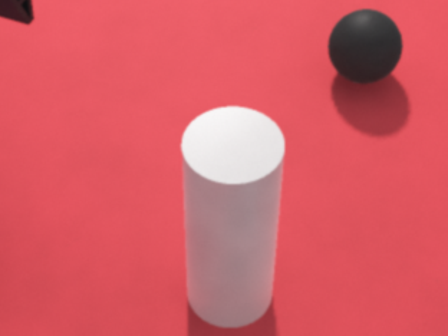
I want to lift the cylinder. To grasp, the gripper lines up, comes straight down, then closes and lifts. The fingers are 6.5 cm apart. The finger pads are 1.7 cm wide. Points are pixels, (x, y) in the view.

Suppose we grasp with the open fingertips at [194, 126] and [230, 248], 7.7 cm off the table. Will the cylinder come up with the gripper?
Yes.
